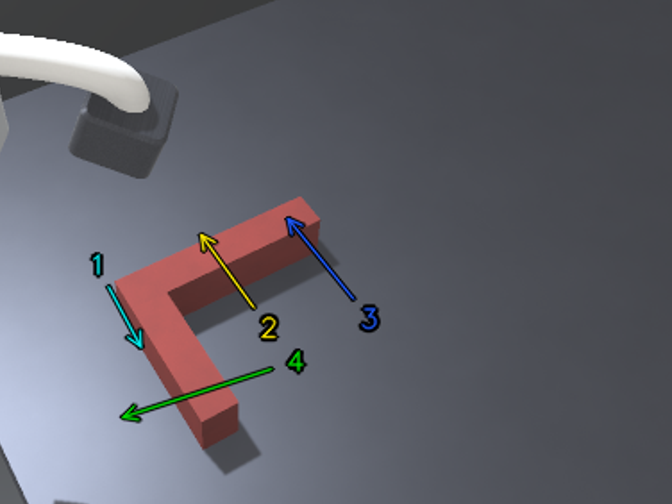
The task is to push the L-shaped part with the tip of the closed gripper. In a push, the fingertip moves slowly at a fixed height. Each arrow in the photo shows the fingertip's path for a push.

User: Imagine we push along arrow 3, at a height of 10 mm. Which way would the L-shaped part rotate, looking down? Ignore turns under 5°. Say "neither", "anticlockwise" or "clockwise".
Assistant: anticlockwise
